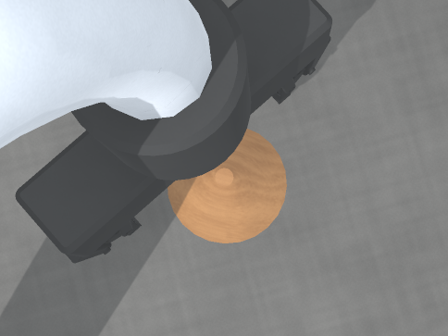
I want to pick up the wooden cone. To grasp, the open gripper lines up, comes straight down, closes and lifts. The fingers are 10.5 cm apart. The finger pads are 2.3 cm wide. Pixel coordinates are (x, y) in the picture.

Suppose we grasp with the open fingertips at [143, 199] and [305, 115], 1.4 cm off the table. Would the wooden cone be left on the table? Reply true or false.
true
